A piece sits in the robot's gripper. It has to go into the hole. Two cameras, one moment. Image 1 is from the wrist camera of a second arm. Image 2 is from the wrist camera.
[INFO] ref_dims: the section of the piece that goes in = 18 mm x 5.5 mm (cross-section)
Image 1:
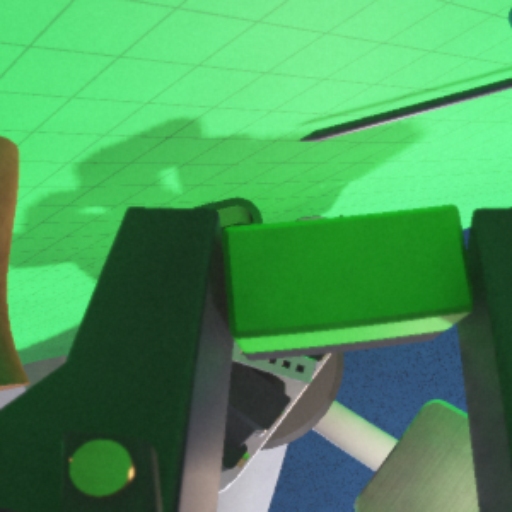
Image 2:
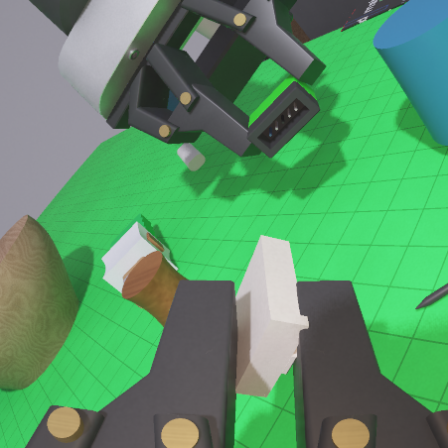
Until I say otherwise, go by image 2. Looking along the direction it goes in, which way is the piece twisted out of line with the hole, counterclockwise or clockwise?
It's twisted 24° counterclockwise out of line.
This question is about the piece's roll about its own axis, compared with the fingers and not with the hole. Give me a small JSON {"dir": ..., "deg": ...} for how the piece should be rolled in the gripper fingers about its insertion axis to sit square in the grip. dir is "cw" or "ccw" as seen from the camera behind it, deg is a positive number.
{"dir": "ccw", "deg": 19}
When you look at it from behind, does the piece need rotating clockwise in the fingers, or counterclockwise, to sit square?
counterclockwise
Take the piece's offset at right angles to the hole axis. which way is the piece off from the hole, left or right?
left
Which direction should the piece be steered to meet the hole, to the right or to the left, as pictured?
It should be steered to the right.
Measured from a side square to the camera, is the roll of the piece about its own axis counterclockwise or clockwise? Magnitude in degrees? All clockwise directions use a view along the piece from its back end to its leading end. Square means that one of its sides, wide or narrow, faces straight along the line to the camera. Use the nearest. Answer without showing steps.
clockwise, 23 deg
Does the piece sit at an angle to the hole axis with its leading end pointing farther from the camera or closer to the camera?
closer
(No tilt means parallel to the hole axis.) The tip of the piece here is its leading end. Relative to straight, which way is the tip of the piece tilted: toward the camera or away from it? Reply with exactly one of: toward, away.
toward
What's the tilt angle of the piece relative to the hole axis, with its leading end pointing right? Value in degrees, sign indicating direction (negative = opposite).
-5
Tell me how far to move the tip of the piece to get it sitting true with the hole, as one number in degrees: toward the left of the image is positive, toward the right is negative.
-5°
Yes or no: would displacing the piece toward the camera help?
Yes
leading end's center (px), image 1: (272, 360)
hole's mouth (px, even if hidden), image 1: (336, 308)
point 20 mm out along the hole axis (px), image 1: (329, 329)
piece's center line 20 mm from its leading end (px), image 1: (274, 358)
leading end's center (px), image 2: (259, 272)
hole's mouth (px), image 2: (283, 124)
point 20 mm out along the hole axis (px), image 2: (285, 146)
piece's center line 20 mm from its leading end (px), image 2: (267, 351)
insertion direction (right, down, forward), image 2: [0.00, -0.47, 0.88]
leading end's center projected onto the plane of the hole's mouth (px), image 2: (264, 146)
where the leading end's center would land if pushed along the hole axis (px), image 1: (257, 311)
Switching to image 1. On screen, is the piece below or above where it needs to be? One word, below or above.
below
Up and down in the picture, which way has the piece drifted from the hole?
Down
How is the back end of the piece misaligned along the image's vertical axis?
Tilted up
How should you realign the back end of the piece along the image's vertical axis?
Tilt it down
